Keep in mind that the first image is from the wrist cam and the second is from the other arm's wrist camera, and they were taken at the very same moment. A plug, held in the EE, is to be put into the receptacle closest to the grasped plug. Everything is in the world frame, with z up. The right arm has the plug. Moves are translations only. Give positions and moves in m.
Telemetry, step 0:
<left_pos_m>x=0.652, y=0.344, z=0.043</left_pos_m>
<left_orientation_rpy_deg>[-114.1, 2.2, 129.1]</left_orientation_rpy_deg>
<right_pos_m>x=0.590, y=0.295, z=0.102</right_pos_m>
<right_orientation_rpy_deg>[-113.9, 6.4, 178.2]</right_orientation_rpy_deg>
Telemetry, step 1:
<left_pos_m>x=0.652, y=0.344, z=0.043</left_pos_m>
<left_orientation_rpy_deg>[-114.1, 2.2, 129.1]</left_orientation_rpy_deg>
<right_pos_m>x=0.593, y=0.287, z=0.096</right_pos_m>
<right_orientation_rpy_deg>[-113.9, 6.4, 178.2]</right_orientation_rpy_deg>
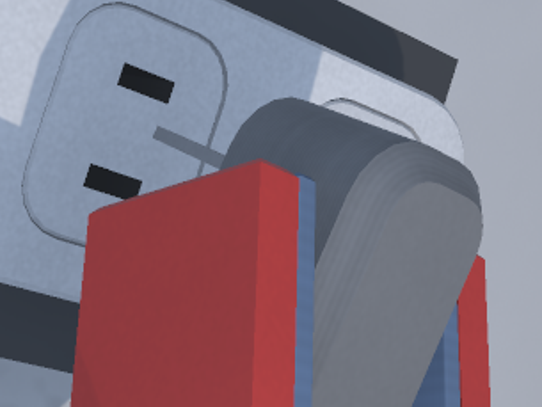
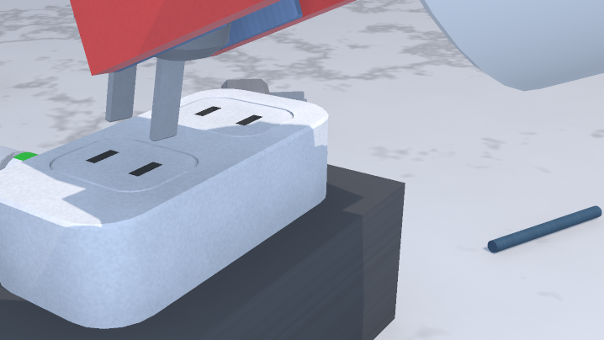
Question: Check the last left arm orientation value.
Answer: [-114.1, 2.2, 129.1]

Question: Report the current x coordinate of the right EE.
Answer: 0.593

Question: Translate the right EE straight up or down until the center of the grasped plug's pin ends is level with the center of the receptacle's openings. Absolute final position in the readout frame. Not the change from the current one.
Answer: x=0.593, y=0.287, z=0.087
